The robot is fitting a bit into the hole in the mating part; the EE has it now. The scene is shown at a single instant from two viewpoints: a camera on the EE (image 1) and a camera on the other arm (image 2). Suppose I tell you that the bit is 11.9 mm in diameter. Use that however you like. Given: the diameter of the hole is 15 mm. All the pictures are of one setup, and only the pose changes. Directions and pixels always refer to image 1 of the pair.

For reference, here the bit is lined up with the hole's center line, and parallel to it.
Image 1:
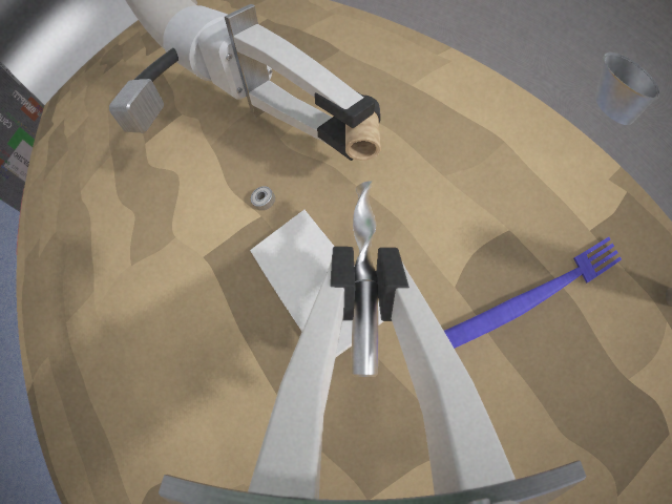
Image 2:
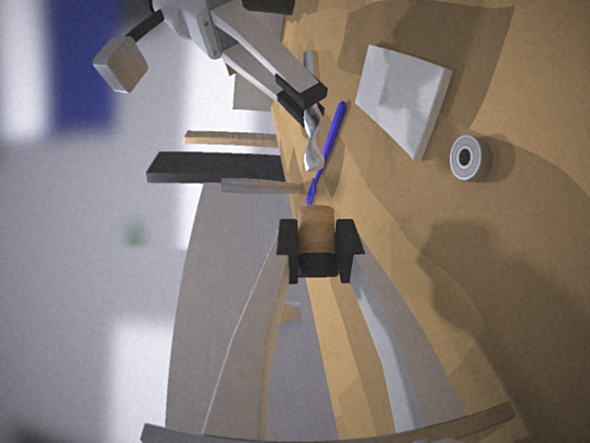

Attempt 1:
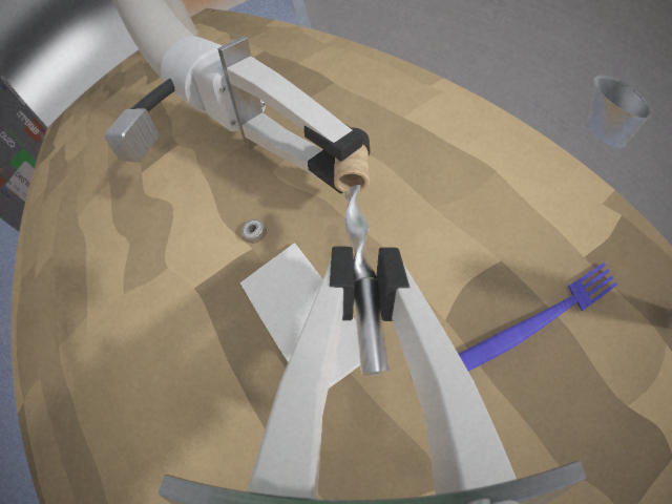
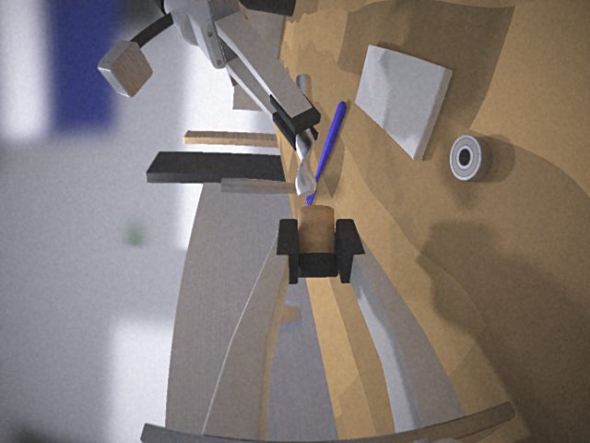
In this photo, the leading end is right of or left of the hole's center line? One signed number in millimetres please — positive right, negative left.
+0.4
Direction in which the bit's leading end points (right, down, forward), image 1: [-0.08, -0.89, 0.46]

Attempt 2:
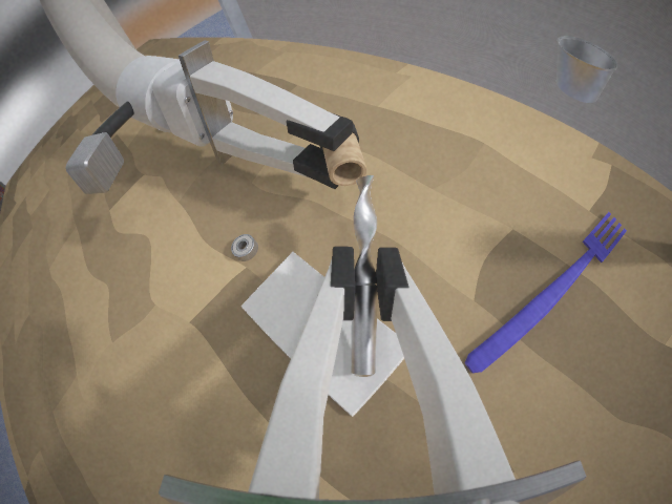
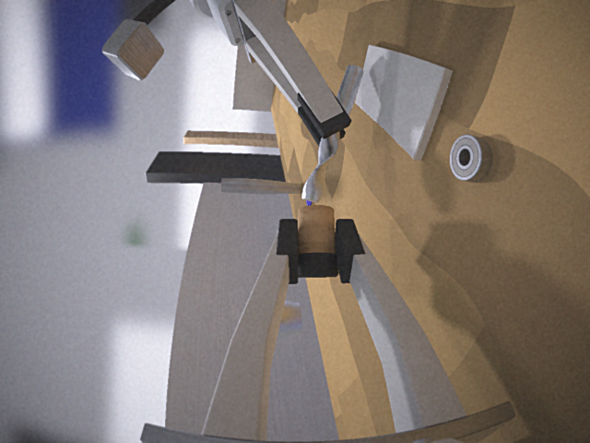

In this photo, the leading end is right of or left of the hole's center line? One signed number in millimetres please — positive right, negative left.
+7.6

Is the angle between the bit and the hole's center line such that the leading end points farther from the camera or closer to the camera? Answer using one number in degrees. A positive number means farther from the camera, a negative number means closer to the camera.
-17
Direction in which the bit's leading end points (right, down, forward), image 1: [0.02, -0.98, 0.17]
